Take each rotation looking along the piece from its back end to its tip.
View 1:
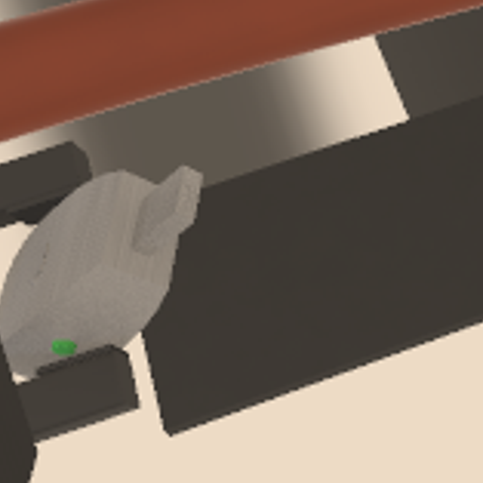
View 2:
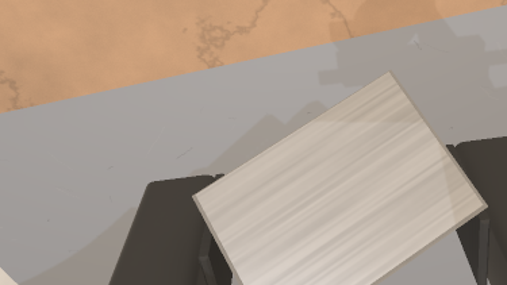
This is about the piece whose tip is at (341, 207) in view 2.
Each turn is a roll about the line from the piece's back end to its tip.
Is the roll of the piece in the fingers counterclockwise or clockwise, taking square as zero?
Counterclockwise

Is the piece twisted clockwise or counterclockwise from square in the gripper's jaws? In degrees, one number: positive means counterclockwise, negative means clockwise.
25.6
